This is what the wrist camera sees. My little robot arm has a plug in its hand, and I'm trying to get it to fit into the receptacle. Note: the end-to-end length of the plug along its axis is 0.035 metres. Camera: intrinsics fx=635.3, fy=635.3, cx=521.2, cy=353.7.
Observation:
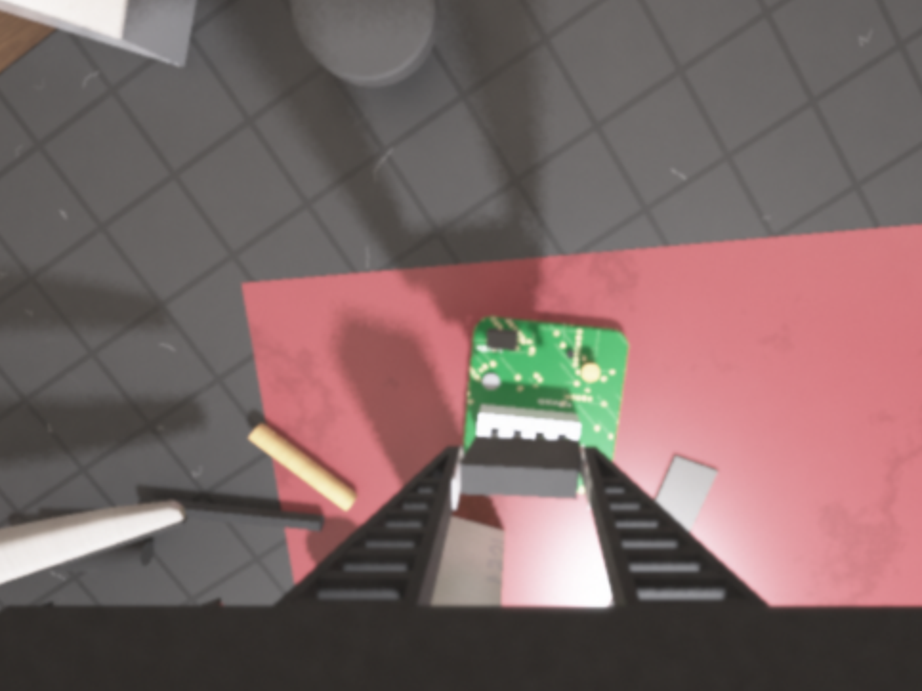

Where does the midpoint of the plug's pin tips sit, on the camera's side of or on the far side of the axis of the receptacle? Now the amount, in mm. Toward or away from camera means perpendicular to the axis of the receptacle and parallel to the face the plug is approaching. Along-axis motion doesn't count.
camera's side, 4 mm

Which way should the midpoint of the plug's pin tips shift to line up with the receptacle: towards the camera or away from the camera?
away

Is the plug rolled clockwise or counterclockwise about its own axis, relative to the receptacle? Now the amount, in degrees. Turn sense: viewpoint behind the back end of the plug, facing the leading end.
counterclockwise, 5.8 degrees

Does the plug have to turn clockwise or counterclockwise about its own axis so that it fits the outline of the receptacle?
clockwise

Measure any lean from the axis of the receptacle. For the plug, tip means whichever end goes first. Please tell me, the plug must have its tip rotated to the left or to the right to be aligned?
To the left.

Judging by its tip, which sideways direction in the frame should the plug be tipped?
Left
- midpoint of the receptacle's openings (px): (528, 435)
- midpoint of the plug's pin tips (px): (531, 438)
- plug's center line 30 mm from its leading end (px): (519, 475)
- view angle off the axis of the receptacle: 19.2 degrees
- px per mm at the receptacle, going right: 2.8
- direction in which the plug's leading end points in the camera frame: [0.12, -0.21, 0.97]
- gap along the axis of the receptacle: 16 mm
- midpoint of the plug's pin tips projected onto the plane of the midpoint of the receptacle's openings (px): (530, 423)
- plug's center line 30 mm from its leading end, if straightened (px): (532, 474)
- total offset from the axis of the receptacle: 4 mm
